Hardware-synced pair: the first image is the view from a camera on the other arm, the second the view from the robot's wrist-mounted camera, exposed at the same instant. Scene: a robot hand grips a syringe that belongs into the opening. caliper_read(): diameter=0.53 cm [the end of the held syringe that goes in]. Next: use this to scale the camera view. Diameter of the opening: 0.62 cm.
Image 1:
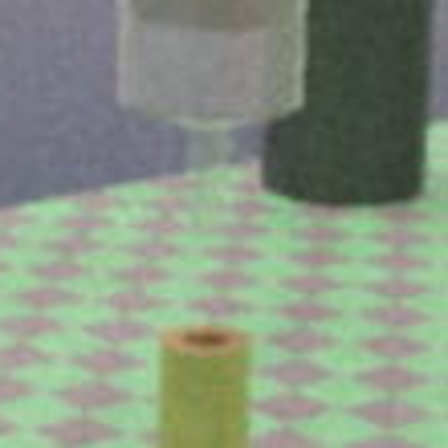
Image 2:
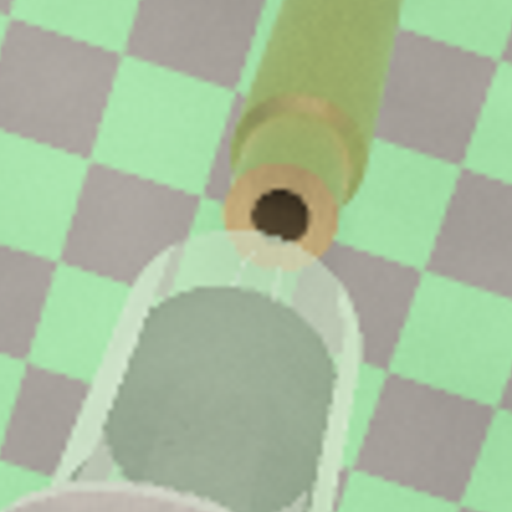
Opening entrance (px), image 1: (205, 339)
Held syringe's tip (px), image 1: (207, 231)
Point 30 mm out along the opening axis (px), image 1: (210, 113)
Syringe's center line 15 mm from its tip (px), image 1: (209, 116)
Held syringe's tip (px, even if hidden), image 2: (260, 272)
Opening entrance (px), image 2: (280, 217)
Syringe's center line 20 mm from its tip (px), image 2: (236, 354)
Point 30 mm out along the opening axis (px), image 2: (246, 333)
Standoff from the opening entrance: 0.015 m
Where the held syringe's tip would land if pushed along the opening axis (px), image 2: (276, 218)
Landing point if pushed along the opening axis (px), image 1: (204, 340)
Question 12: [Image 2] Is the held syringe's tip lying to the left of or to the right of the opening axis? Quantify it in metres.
0.000 m
